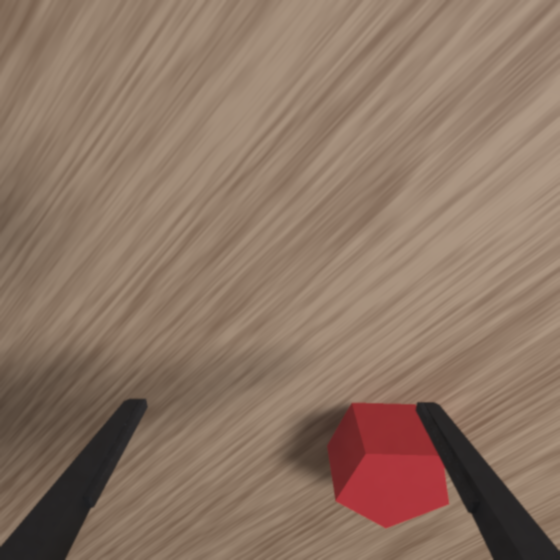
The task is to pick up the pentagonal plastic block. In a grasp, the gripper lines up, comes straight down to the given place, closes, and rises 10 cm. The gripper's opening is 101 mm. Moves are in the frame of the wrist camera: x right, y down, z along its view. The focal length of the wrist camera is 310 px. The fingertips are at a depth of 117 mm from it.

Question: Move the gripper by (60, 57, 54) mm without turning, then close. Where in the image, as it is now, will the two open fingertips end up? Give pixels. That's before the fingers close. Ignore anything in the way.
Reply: (297, 465) and (481, 468)

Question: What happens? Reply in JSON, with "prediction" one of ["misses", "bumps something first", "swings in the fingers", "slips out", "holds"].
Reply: {"prediction": "holds"}

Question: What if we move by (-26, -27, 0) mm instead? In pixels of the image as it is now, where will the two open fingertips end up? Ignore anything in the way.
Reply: (79, 329) and (347, 332)

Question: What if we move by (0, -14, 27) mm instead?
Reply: (172, 349) and (390, 351)
